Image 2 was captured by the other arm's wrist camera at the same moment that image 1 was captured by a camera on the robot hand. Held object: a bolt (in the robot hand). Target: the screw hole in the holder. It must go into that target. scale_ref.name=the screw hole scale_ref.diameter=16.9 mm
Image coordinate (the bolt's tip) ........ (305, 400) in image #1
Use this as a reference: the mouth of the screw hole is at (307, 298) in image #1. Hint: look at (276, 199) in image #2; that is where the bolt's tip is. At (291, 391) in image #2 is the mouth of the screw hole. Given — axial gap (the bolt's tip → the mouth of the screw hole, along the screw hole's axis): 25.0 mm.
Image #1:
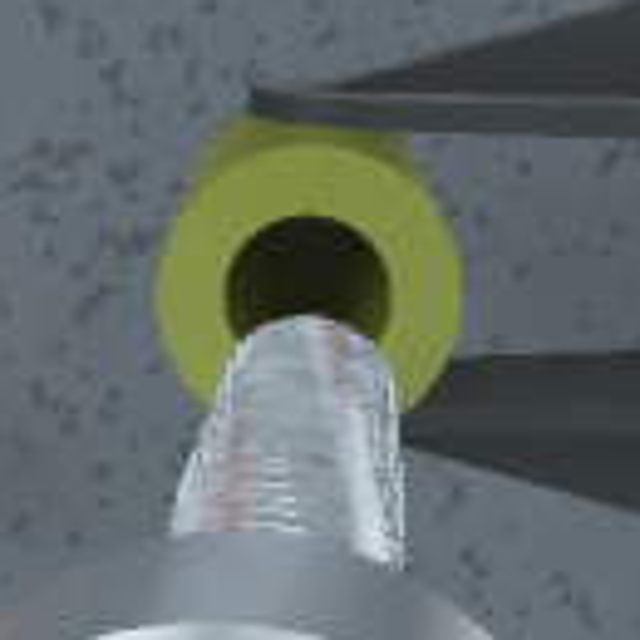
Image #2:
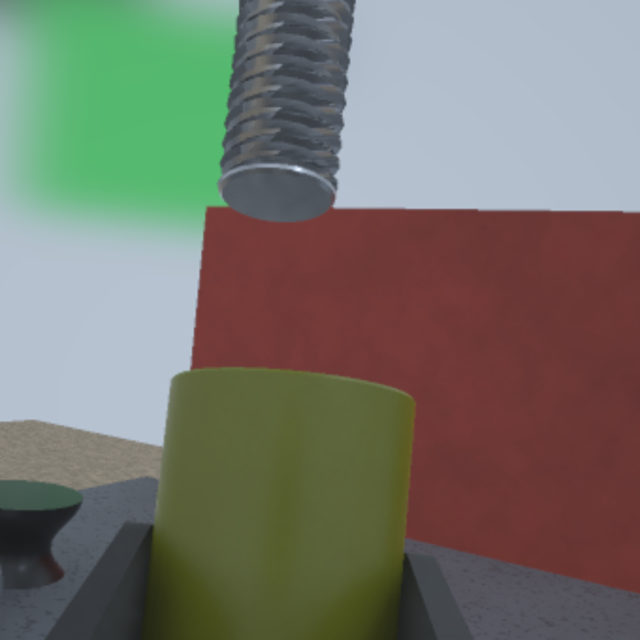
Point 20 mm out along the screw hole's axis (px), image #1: (308, 339)
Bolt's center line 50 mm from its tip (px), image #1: (279, 583)
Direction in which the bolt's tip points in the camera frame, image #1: [0.14, -0.18, 0.97]
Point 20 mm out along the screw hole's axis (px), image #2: (306, 239)
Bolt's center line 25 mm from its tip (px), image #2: (294, 26)
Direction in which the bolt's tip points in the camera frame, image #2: [-0.11, 0.98, -0.15]
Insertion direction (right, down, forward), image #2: [-0.11, 0.99, -0.11]
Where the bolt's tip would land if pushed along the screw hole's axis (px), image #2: (256, 387)
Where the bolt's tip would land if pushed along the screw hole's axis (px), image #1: (304, 341)
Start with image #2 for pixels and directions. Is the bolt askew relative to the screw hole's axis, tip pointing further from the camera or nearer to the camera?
Nearer
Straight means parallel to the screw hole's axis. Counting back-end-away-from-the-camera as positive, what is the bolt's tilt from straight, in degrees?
2 degrees
